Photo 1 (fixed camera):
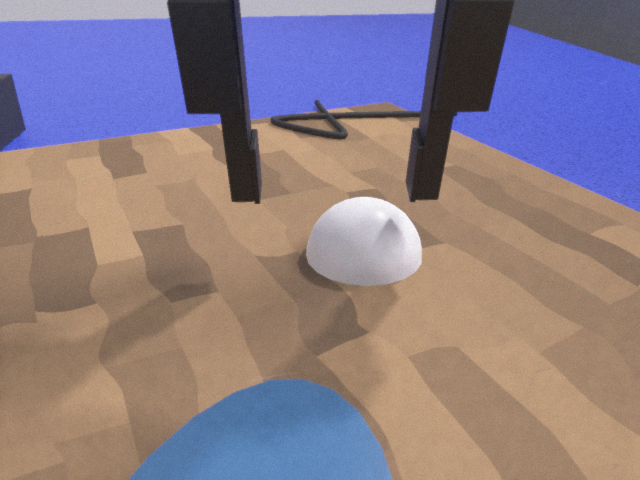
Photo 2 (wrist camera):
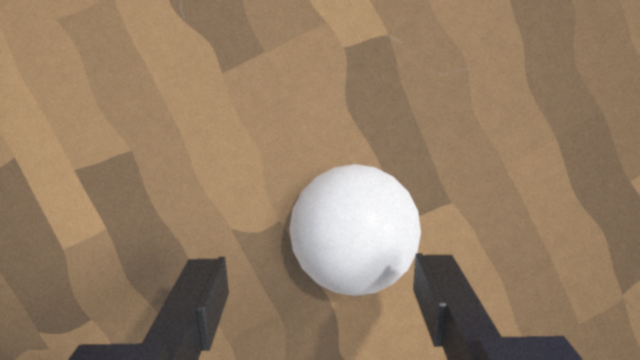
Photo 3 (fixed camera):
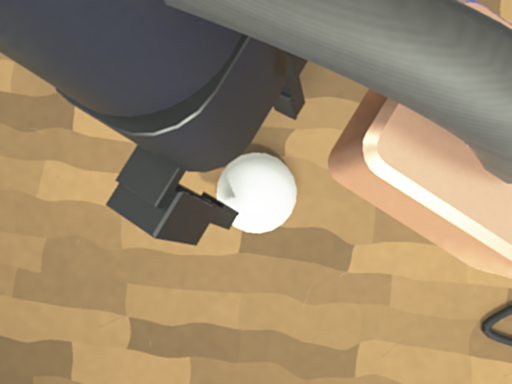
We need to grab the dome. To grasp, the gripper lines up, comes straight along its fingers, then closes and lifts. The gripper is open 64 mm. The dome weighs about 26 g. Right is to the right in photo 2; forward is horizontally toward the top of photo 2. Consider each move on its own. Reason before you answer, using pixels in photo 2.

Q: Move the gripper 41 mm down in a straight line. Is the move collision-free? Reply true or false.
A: Path of the gripper's tip: (320, 273) to (320, 244)
Height above the table: 36 mm to -5 mm
After 16 mm, a finger hits the dome at (405, 254).
Answer: false

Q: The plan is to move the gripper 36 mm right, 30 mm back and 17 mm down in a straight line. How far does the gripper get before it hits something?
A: Path of the gripper's tip: (320, 273) to (413, 334)
Height above the table: 36 mm to 19 mm
Nothing is in the way.
Answer: All the way
